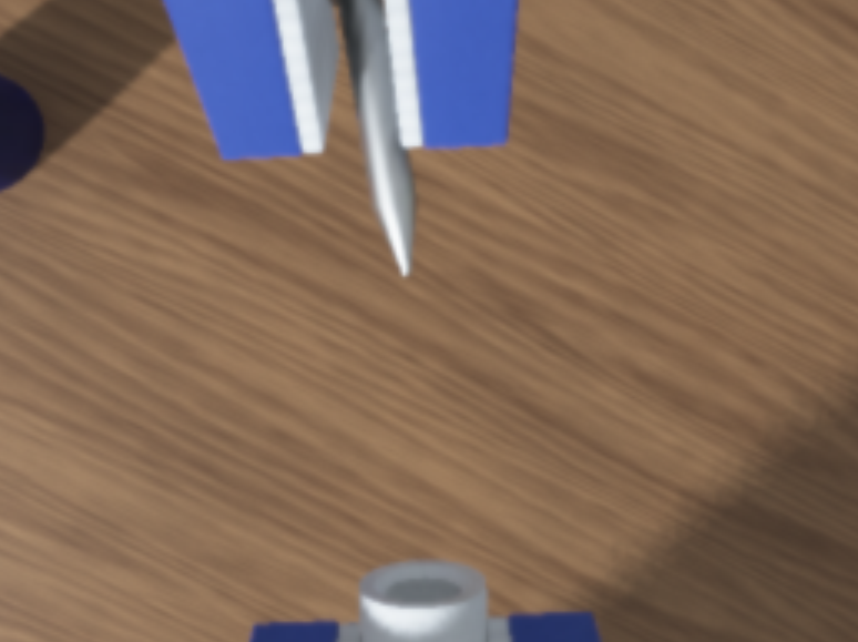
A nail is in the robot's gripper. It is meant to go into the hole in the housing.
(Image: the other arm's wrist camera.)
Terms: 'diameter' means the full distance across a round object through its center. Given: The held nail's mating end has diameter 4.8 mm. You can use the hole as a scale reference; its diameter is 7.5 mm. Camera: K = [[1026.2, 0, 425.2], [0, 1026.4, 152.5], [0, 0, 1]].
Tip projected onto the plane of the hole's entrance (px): (415, 563)
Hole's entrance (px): (422, 583)
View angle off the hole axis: 69.3°
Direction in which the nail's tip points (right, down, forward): [0.17, 0.97, -0.15]
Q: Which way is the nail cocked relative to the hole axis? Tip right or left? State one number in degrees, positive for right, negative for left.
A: 8.1
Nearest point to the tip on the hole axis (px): (413, 278)
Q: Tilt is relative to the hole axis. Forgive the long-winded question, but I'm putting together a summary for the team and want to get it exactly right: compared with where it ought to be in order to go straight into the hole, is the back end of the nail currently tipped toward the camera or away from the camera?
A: Away
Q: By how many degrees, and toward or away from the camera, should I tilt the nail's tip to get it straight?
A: 6.6 degrees, away from the camera.
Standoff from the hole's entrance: 29.2 mm
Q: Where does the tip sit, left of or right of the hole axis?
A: Left
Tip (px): (406, 274)
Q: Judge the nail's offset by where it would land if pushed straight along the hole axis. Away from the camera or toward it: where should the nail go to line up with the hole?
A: Toward it
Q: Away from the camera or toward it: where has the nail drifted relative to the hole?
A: Away from it
